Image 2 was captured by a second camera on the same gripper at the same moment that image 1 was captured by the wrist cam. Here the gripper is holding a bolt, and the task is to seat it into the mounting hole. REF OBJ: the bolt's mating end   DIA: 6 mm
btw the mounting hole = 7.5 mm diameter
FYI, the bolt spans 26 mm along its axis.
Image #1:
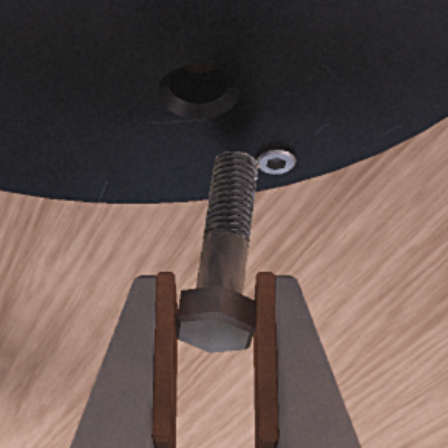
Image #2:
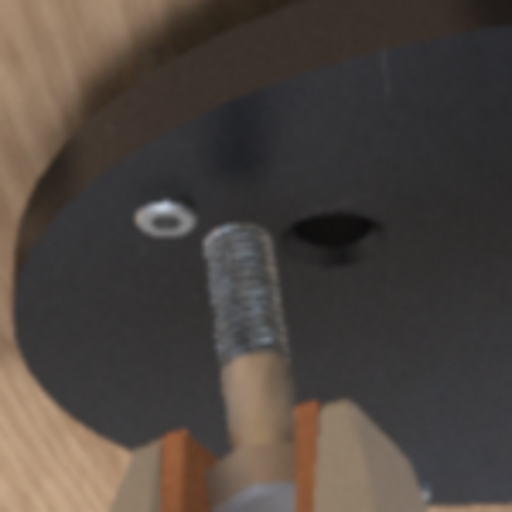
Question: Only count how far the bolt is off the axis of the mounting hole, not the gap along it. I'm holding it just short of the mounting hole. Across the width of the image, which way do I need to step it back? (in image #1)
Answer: To the left.

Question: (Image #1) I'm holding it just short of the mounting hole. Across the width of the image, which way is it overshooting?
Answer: To the right.

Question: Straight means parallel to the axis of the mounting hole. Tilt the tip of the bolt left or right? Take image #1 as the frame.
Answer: Left

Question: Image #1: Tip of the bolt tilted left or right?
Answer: Right

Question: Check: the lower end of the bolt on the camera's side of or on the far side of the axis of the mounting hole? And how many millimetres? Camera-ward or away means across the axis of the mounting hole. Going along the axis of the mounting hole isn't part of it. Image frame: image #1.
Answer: Far side, 10.0 mm

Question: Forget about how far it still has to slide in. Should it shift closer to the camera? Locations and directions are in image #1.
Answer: Yes
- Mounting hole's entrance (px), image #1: (198, 92)
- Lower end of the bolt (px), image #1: (236, 162)
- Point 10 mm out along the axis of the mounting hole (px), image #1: (197, 156)
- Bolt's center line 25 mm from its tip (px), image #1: (214, 330)
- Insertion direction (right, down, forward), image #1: [0.00, -0.86, 0.51]
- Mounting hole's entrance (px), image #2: (333, 240)
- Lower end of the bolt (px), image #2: (237, 240)
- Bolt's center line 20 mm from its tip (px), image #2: (267, 447)
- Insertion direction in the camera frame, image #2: [-0.03, -0.92, 0.39]
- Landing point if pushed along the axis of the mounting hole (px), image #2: (236, 205)
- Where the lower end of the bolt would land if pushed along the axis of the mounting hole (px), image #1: (236, 141)

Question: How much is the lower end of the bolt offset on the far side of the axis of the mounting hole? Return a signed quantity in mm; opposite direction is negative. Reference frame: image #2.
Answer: -7.0

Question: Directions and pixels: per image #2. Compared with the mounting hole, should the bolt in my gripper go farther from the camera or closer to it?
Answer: It should go farther from the camera.
